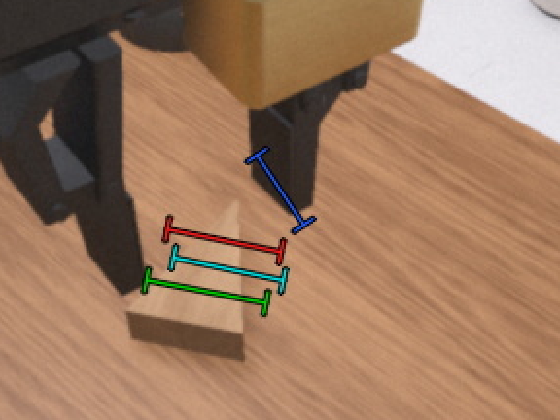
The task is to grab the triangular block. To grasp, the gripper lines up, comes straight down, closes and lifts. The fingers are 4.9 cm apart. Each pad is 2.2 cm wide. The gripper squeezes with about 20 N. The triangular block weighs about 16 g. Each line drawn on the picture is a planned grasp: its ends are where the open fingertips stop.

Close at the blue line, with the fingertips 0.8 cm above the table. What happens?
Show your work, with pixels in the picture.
Open fingertips: (257, 155) and (303, 224)
Way in: clear.
Between the pads: nothing. They close 1.1 cm to the side of it.
Answer: The fingers miss it, and close on air.
